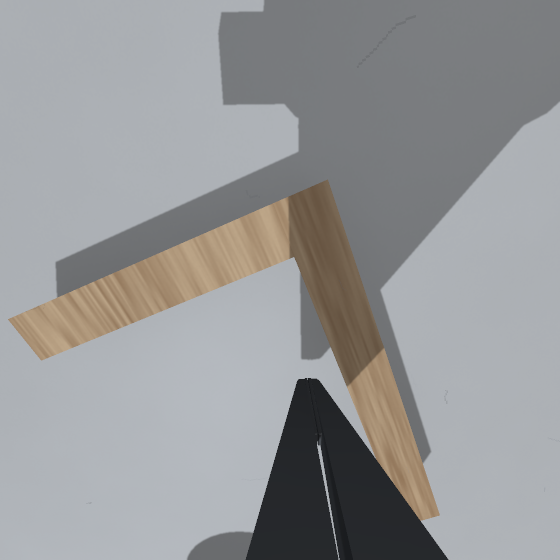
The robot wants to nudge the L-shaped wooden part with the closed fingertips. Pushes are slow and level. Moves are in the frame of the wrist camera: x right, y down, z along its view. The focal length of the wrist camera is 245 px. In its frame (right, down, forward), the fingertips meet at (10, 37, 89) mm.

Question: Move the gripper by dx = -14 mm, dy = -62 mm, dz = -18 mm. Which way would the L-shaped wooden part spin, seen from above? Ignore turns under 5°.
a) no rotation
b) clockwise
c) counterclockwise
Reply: a

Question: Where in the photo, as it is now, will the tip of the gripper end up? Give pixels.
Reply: (267, 194)
